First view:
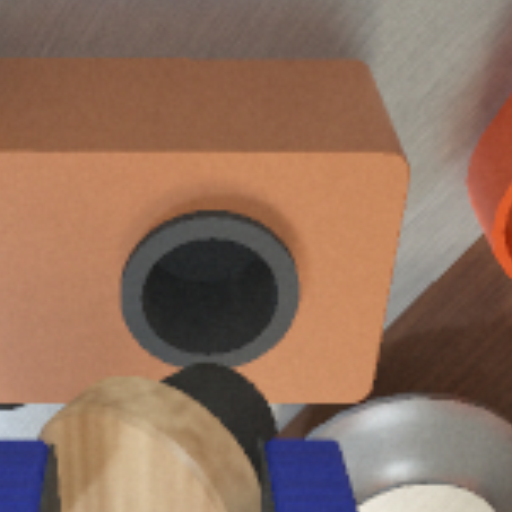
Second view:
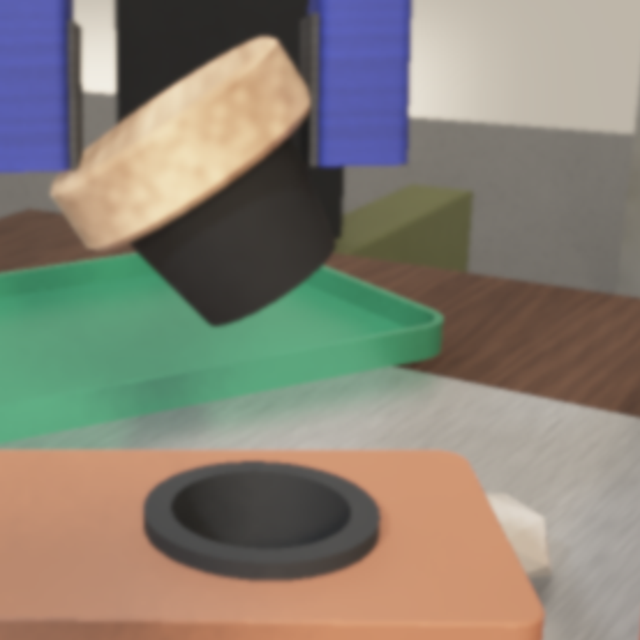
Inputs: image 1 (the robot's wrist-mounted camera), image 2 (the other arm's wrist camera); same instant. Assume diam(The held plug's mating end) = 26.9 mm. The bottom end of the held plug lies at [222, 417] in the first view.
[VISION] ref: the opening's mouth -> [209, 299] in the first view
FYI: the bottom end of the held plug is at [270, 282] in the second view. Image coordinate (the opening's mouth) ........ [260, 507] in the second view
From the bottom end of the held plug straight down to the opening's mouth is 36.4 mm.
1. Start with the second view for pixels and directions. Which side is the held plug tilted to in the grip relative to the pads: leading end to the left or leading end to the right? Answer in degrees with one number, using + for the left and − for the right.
-33
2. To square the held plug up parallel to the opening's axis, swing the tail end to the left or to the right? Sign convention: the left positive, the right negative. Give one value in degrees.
-33
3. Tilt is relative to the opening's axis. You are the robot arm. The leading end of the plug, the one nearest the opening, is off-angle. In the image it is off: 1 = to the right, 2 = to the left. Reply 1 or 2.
1
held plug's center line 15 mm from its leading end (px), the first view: [176, 463]
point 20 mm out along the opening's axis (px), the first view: [213, 358]
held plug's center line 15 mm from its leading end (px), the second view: [214, 197]
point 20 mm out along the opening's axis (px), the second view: [262, 386]
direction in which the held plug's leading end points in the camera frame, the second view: [0.57, 0.80, 0.20]
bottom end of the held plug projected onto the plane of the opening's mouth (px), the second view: [265, 509]
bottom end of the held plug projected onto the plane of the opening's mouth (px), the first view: [213, 302]
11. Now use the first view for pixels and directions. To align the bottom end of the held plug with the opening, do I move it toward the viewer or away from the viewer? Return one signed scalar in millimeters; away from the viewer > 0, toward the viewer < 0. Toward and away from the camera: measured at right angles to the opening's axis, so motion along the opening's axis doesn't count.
-0.8
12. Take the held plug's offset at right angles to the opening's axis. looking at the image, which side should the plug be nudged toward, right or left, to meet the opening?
left
